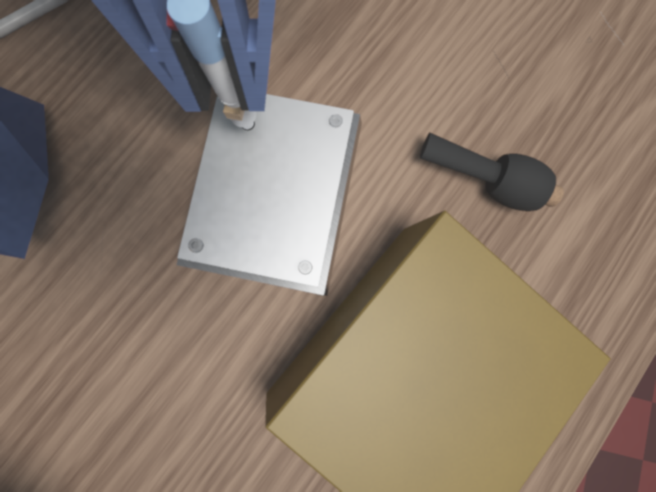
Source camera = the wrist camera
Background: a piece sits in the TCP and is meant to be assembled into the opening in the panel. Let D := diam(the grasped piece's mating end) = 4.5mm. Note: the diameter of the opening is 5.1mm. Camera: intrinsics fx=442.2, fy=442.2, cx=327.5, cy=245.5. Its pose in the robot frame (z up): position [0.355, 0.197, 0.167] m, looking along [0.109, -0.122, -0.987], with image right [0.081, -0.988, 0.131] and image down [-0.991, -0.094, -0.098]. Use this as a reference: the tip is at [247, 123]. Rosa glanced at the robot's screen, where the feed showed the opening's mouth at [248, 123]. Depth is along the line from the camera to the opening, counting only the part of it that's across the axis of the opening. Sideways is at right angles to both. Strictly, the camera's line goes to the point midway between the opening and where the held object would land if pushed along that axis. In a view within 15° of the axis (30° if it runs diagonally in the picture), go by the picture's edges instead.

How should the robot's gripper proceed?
Move the piece 0.2 cm away from the camera. Then guide it straight in.
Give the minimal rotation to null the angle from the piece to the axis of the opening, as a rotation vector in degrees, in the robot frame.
[1, 0, 0]
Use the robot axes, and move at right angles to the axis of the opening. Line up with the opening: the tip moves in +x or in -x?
+x
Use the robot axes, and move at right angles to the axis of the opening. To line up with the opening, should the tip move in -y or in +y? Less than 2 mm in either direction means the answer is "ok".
ok
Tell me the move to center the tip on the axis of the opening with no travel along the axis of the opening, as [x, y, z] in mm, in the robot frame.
[1.8, 0.9, -0.2]
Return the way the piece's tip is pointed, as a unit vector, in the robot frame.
[-0.01, -0.15, -0.99]
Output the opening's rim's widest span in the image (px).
14 px
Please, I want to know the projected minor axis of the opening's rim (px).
13 px
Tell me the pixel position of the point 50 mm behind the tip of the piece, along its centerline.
[205, 39]
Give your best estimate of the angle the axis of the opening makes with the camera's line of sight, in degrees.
25°
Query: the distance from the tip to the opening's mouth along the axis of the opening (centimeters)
0.5 cm
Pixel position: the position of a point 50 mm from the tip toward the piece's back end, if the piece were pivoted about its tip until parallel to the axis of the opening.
[208, 39]
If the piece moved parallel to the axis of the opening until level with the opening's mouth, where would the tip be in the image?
[250, 128]
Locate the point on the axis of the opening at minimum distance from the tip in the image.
[245, 118]
